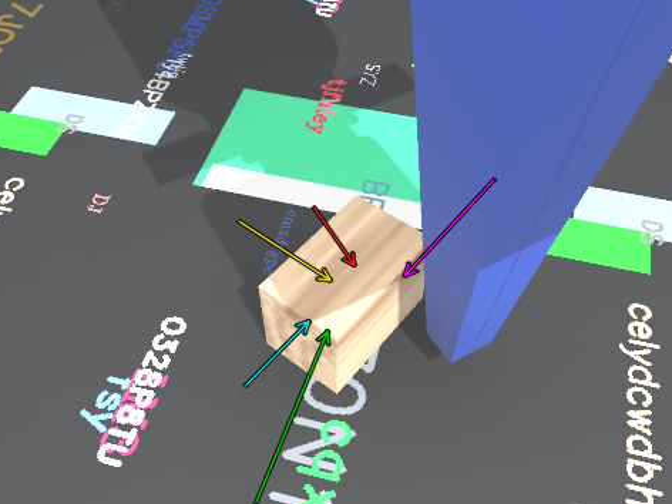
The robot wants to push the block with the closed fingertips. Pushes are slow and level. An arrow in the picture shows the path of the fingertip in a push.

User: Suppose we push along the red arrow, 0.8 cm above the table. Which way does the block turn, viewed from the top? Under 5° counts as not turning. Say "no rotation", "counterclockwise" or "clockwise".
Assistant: clockwise
